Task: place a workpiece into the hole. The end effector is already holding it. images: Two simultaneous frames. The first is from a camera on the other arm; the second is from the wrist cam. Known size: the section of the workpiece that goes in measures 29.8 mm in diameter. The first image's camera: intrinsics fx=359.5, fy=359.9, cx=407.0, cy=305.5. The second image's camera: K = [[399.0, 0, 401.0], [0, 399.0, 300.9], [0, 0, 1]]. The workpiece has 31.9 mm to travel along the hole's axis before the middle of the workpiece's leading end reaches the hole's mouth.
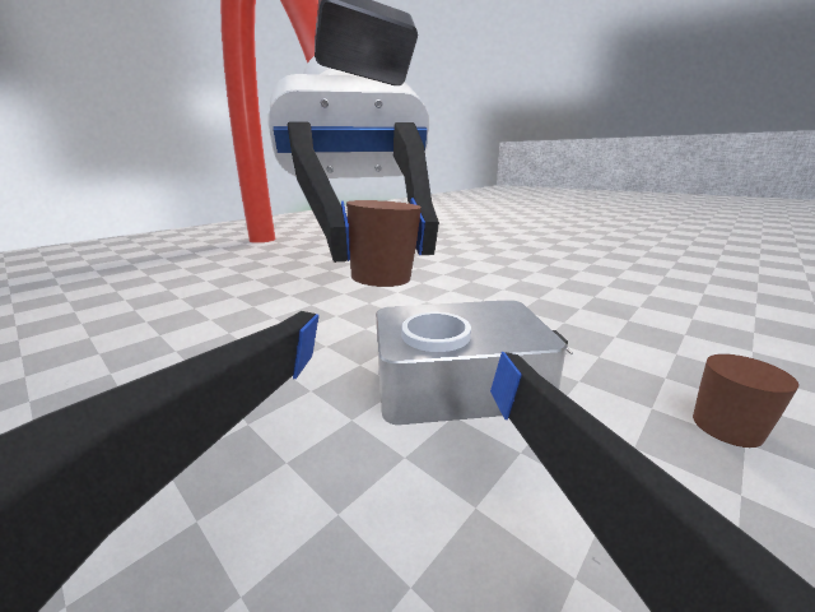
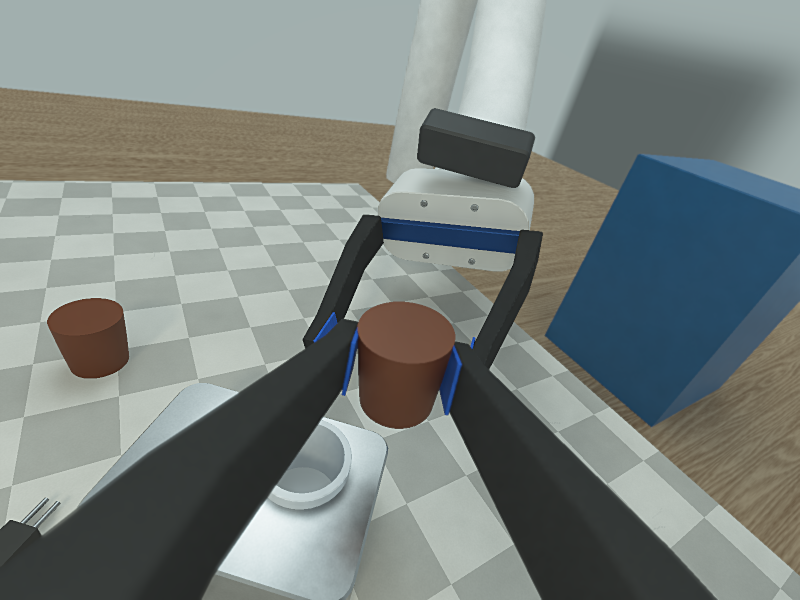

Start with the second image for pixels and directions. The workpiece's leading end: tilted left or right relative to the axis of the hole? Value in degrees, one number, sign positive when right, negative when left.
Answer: 5

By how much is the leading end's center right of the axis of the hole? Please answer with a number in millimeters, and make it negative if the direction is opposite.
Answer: 30

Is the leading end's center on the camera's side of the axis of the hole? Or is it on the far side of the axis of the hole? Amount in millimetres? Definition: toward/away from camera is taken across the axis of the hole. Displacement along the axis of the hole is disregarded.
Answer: far side, 8 mm

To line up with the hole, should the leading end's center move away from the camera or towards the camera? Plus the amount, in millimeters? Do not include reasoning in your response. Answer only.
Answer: towards, 8 mm
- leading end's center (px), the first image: [381, 277]
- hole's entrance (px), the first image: [436, 325]
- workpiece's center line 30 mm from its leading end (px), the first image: [383, 209]
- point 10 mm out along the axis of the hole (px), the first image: [436, 308]
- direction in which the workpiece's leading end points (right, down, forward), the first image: [-0.07, 0.93, 0.36]
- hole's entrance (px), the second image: [305, 455]
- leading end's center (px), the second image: [396, 398]
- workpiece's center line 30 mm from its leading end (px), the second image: [405, 334]
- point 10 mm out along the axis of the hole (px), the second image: [306, 439]
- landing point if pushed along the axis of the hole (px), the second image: [381, 450]
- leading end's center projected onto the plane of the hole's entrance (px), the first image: [383, 339]
